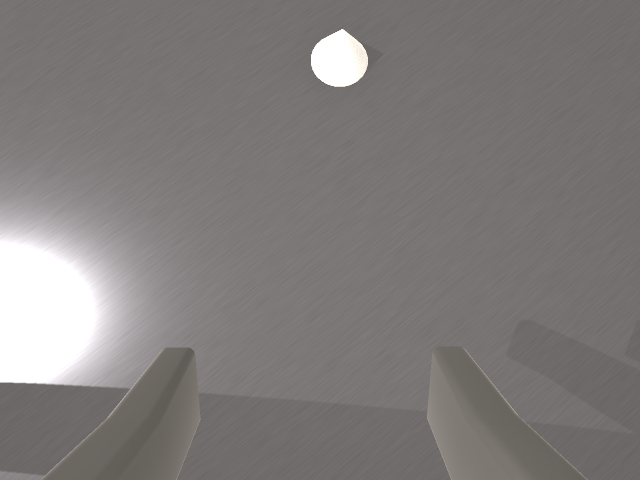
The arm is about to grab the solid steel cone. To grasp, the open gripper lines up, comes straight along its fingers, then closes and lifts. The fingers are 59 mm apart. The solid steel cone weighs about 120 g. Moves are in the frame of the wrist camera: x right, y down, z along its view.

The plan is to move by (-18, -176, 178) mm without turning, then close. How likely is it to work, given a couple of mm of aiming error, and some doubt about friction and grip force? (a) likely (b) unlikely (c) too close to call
b

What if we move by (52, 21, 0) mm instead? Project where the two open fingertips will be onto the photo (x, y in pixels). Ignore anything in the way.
(401, 470) and (631, 468)

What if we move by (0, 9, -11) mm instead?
(184, 441) and (441, 439)

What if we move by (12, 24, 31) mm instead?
(262, 427) and (442, 426)

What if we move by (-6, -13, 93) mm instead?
(241, 292) and (365, 291)
